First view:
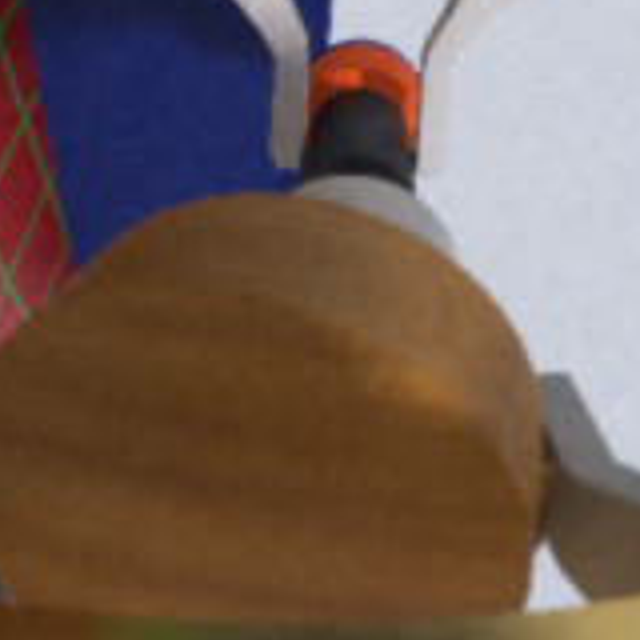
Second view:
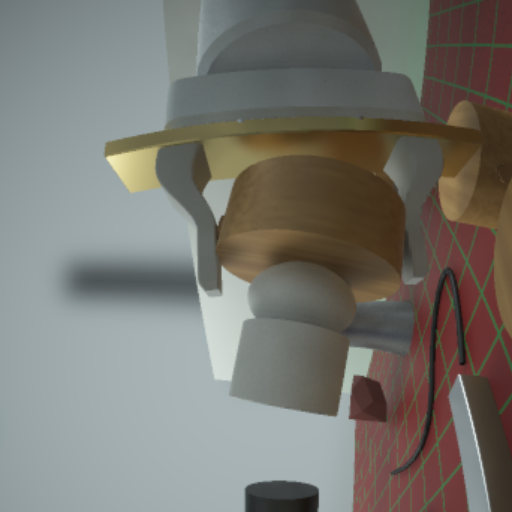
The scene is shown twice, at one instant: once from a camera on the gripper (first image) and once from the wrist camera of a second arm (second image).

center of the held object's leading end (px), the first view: (354, 273)
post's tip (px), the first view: (355, 215)
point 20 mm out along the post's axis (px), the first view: (352, 271)
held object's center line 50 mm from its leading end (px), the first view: (239, 513)
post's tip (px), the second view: (282, 489)
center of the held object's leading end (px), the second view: (282, 406)
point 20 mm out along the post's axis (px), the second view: (283, 411)
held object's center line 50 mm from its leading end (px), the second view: (315, 224)
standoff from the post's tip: 21.1 mm
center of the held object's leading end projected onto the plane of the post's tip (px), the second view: (280, 489)
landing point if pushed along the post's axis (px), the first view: (357, 214)
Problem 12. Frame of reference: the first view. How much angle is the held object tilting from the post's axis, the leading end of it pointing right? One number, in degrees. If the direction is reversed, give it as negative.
10
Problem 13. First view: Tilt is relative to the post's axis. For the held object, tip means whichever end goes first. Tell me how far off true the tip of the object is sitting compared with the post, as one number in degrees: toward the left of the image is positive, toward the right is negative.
-10°
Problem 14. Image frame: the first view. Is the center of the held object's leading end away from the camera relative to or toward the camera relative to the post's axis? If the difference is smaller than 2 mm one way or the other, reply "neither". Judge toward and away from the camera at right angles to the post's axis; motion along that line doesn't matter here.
neither
